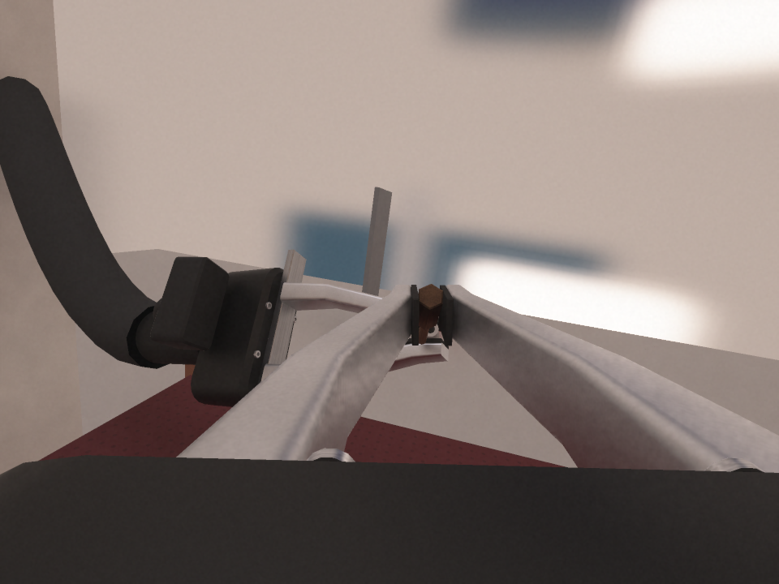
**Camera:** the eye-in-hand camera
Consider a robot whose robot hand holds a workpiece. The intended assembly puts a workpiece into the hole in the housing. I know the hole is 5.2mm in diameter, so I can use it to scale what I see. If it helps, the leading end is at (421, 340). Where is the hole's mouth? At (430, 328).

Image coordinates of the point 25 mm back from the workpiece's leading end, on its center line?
(424, 327)
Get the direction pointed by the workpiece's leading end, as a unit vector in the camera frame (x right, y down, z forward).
[0.04, 0.38, 0.92]
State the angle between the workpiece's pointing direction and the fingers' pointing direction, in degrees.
35
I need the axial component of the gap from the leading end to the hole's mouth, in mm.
0.4
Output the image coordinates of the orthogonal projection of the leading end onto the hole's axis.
(430, 328)
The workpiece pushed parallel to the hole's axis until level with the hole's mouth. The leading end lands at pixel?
(421, 340)
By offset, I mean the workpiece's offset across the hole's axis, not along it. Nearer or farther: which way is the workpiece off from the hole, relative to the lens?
Nearer
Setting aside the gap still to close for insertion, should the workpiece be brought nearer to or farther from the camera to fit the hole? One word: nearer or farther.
farther
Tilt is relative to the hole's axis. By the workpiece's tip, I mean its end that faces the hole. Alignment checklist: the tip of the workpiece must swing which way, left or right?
right
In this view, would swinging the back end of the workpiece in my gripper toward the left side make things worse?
No
